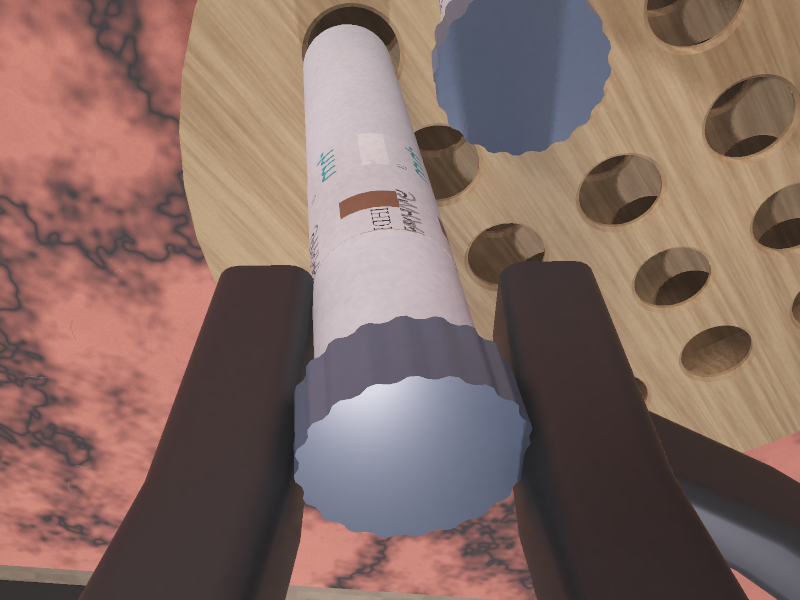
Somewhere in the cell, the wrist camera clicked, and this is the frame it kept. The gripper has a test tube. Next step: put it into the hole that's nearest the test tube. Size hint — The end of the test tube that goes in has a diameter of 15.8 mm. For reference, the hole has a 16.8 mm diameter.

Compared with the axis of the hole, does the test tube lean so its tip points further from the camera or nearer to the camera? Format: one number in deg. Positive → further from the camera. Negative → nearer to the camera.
1.5
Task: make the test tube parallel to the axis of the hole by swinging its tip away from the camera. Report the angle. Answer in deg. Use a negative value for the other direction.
-1.5
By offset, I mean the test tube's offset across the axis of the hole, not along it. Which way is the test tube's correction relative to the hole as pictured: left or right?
Right
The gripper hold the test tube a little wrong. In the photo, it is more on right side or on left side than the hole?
Left side
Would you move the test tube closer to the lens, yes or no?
Yes
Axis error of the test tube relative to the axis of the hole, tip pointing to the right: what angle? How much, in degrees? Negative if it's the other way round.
-6.5
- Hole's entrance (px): (353, 56)
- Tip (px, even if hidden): (347, 67)
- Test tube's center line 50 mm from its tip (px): (371, 208)
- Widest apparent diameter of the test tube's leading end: 79 px
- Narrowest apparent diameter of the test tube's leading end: 78 px
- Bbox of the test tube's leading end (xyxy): [307, 27, 386, 105]
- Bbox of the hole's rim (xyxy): [306, 8, 399, 101]
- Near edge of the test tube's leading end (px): (353, 27)
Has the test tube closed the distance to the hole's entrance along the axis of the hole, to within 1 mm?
Yes
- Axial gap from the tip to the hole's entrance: 1.0 mm
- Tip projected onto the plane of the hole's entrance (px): (347, 65)
